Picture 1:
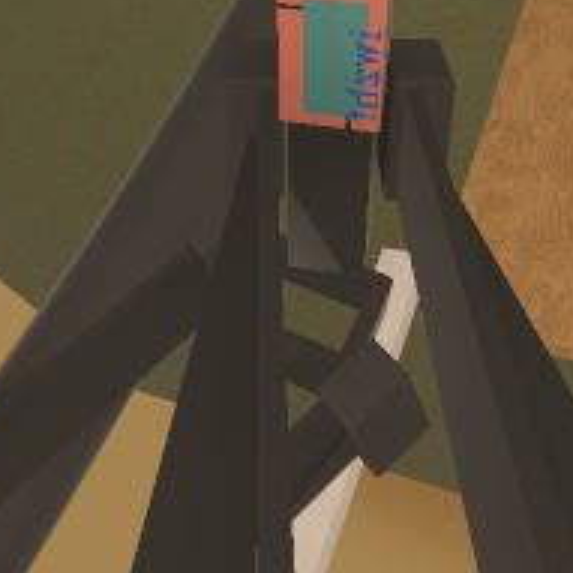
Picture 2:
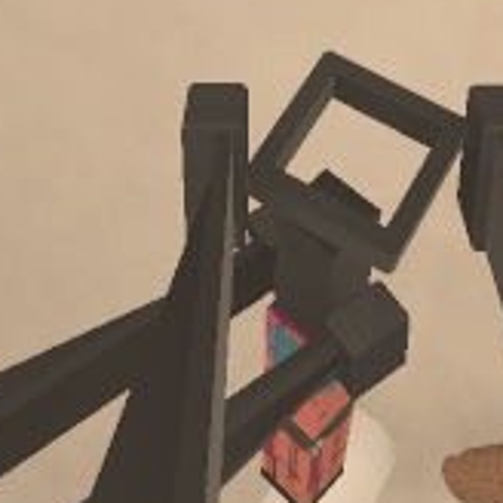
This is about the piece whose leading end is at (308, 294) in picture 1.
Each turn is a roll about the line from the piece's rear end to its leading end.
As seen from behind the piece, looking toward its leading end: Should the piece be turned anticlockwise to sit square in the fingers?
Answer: Yes
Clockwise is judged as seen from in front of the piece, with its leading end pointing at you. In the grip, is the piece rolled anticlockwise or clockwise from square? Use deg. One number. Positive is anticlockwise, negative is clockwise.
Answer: 31
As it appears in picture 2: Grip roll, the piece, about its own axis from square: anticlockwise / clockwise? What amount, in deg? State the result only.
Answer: Clockwise, 31°
